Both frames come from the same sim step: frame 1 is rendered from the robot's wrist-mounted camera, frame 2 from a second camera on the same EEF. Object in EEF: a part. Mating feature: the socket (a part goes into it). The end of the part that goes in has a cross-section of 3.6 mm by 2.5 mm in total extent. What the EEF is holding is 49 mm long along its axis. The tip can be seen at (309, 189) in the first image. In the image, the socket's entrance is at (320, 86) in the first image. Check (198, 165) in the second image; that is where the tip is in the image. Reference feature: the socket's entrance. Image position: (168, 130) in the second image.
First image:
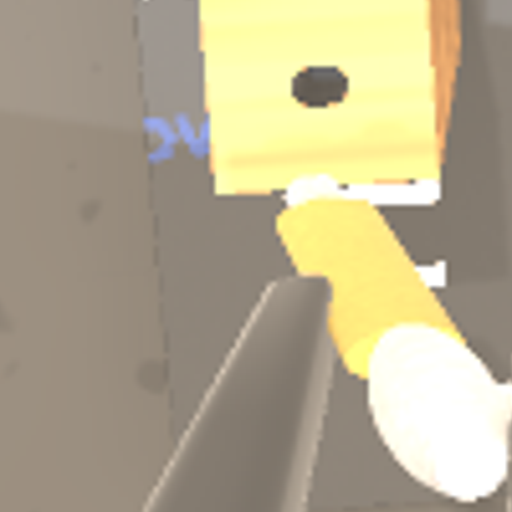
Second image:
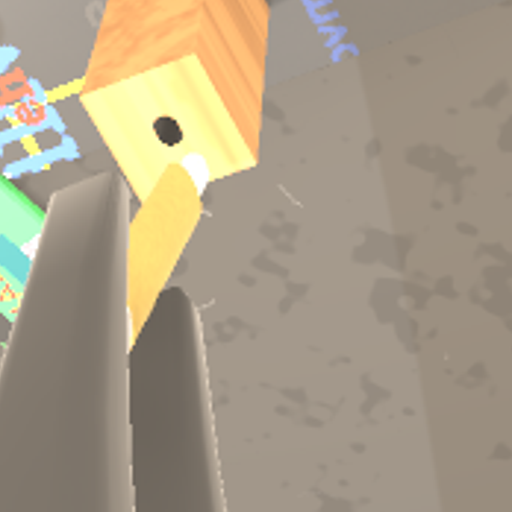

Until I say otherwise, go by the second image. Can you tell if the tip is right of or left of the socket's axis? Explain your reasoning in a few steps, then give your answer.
Tip at (198, 165), socket at (168, 130)
Gap along the axis ≈ 8.8 mm
Pushed straight in, it lands at (205, 118)
Its miss has a component of 34.6 px right
Scale that way ≈ 8.84 px/mm
Offset = 34.6 / 8.84 = 3.9 mm
Final answer: Right
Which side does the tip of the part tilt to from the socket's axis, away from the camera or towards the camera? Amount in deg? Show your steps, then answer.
Tip at (198, 165)
20 mm back along its center line: (151, 247)
If it were straight, that would be at (179, 292)
The difference has a component of 34.3 px towards the camera
At about 8.55 px/mm, that's 34.3 / 8.55 = 4.0 mm
Its rear end leans asin(4.0 / 20) = 12° that way, so its tip points away from the camera
Final answer: Away, 12°
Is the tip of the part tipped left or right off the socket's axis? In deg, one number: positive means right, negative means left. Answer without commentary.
10
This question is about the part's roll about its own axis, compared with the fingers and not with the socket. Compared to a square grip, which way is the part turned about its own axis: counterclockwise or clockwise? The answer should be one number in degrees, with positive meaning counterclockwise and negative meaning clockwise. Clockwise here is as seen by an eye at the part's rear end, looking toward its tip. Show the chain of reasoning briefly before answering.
Across its tip, its midline runs from (193, 154) to (202, 176)
Square in the fingers, that would run from (193, 154) to (202, 176)
So it's rolled about 0°
Final answer: 0
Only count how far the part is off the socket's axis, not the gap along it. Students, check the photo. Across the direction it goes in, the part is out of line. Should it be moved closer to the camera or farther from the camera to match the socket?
Farther
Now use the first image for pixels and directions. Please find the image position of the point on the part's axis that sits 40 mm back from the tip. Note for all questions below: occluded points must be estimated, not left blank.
(432, 399)
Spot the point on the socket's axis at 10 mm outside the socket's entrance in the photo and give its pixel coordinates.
(305, 128)
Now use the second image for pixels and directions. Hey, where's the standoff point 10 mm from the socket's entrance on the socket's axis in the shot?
(158, 184)
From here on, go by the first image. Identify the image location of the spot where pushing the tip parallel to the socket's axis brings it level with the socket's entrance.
(322, 149)
